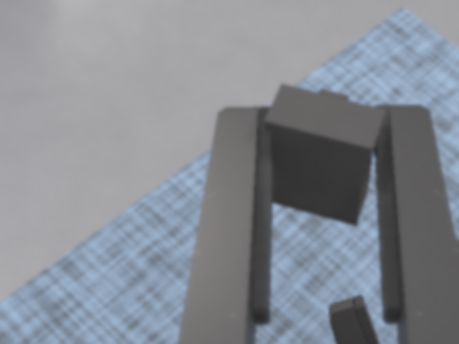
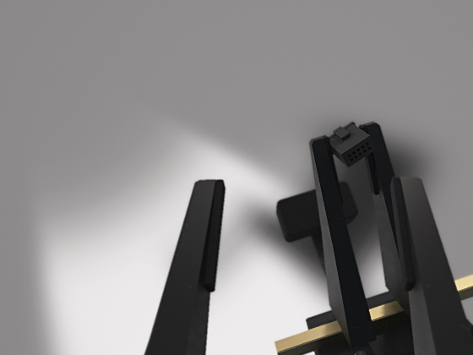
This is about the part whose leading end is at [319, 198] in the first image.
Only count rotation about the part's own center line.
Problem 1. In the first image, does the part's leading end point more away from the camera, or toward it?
away
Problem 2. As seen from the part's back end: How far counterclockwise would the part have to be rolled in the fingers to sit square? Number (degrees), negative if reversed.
+17
